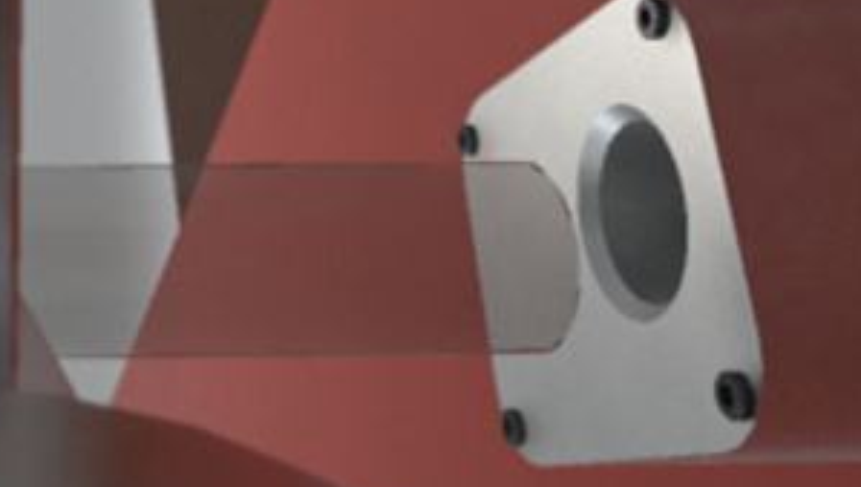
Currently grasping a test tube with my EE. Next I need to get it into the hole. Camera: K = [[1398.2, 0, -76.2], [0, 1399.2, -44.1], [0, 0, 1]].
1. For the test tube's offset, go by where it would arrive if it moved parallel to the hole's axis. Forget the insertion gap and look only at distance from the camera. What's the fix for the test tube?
Move it away from the camera.
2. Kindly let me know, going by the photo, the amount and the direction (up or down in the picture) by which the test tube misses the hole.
Down, 5 mm
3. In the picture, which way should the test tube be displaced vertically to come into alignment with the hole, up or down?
Up
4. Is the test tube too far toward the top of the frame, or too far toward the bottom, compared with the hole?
Too far toward the bottom
